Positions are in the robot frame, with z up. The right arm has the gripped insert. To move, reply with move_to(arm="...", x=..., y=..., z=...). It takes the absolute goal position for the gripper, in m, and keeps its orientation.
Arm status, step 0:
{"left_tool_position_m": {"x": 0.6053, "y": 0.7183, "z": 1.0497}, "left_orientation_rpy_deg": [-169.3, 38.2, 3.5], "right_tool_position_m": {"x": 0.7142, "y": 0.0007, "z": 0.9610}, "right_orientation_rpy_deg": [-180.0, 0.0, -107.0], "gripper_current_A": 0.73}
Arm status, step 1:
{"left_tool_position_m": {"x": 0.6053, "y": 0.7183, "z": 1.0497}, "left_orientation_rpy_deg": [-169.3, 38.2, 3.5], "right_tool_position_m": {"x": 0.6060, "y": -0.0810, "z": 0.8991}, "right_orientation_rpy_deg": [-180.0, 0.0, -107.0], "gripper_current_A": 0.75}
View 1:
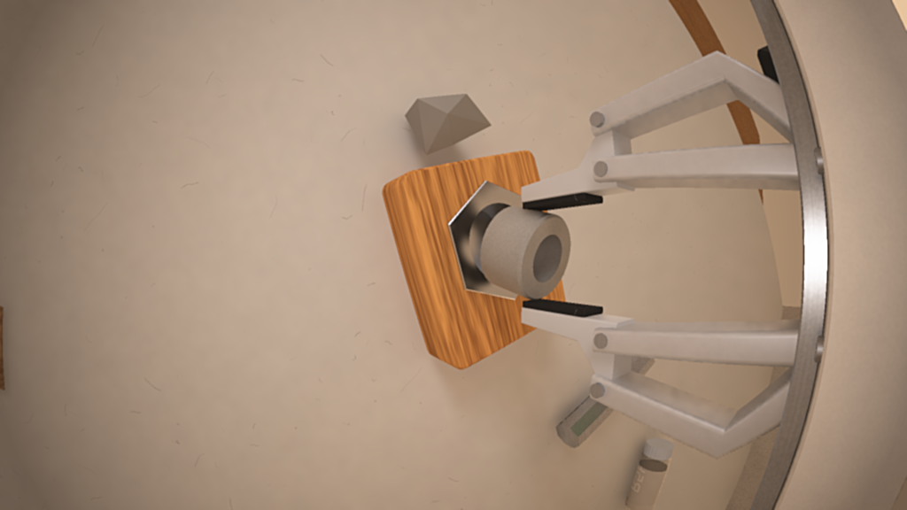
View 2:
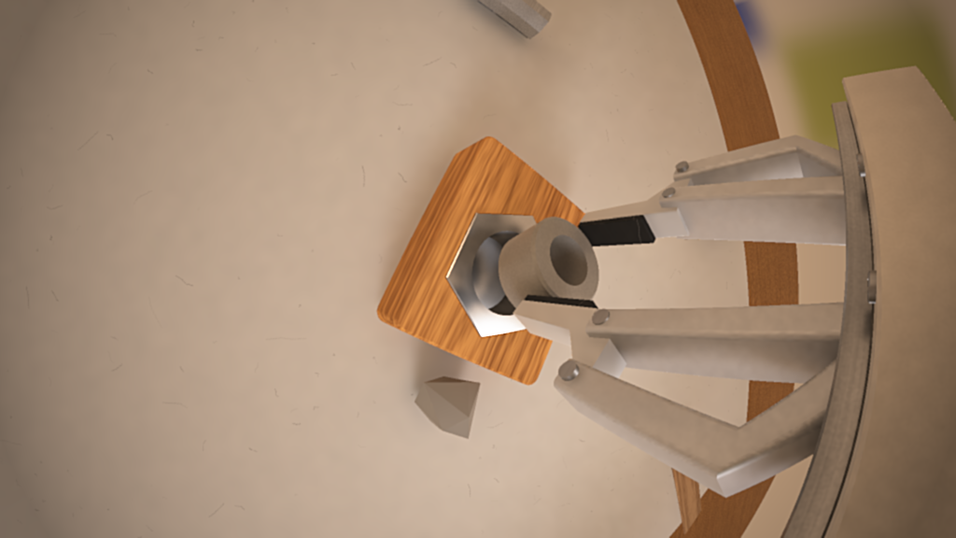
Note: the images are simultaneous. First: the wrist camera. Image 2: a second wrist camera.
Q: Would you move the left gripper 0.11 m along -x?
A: move_to(arm="left", x=0.4953, y=0.7183, z=1.0497)
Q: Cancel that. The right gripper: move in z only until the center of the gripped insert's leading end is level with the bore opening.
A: move_to(arm="right", x=0.6060, y=-0.0810, z=0.8893)
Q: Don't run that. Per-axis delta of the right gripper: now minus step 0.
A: {"x": -0.1082, "y": -0.0817, "z": -0.0619}
